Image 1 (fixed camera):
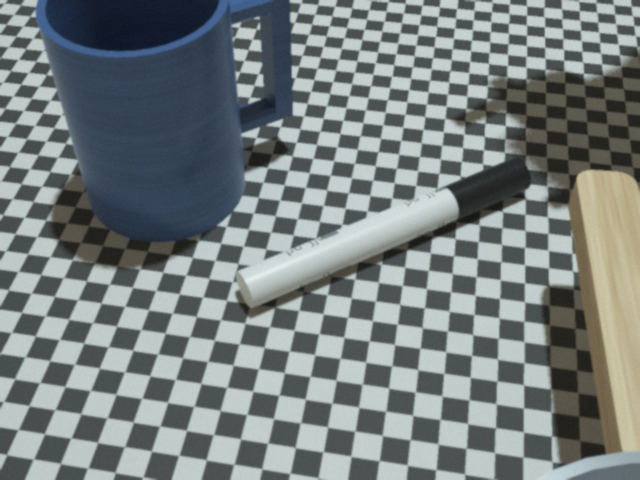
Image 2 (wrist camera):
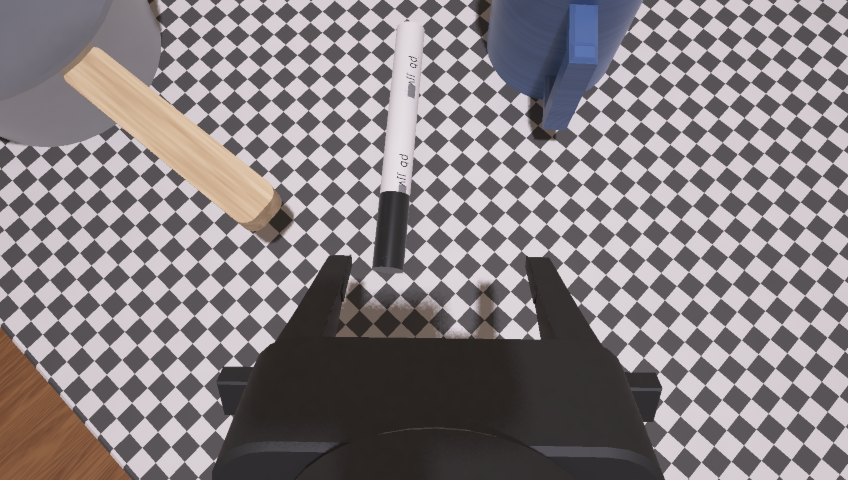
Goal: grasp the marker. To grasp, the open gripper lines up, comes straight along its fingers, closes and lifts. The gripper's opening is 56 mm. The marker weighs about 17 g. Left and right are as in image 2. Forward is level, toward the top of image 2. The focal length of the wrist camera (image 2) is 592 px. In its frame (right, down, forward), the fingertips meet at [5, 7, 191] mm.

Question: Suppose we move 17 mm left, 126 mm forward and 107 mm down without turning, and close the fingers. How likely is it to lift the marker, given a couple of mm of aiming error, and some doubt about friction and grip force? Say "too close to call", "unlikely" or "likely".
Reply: too close to call

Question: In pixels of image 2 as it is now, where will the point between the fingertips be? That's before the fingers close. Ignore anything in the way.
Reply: [405, 79]

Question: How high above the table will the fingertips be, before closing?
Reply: 11 mm
